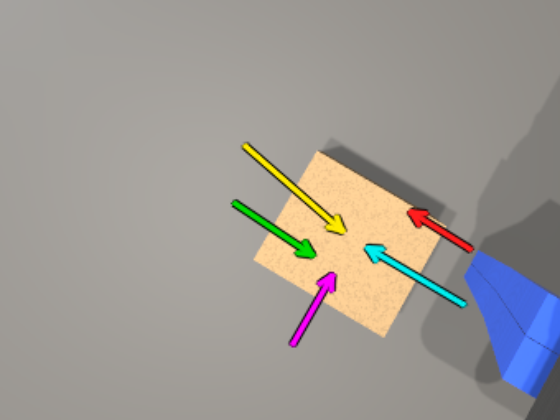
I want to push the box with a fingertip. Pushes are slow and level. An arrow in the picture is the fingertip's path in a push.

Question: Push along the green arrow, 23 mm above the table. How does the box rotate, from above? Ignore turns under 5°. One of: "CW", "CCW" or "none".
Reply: CCW
